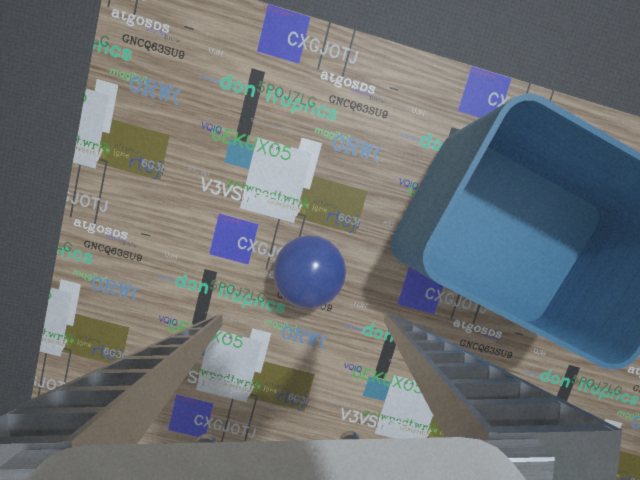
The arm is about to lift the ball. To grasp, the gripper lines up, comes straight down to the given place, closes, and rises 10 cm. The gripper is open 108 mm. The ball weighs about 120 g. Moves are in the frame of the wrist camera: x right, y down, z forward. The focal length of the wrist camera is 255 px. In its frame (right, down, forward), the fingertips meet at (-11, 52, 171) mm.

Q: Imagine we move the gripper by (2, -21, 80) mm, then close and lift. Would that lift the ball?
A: Yes

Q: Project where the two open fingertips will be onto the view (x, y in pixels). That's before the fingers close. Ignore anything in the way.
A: (255, 272) and (365, 270)

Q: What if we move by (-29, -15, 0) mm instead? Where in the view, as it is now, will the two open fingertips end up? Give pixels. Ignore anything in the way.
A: (178, 297) and (340, 294)

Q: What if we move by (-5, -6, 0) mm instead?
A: (215, 311) and (377, 308)
